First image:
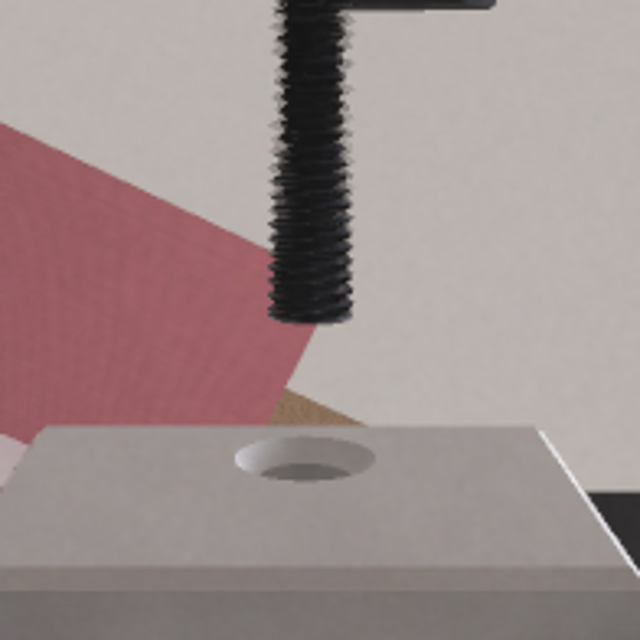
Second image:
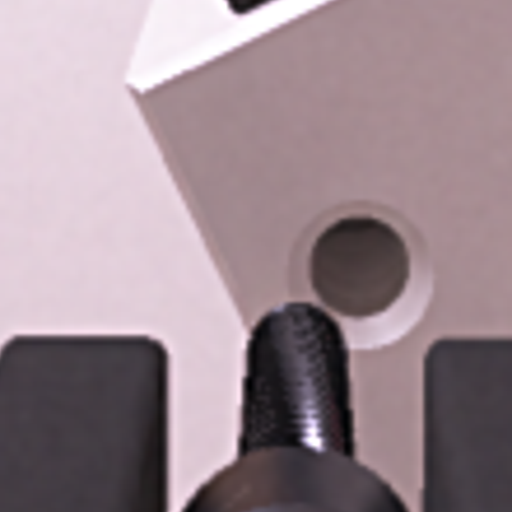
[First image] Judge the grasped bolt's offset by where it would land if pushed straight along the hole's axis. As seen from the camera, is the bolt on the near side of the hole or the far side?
far
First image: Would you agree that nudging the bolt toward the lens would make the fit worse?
No
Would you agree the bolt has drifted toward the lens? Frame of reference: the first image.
No
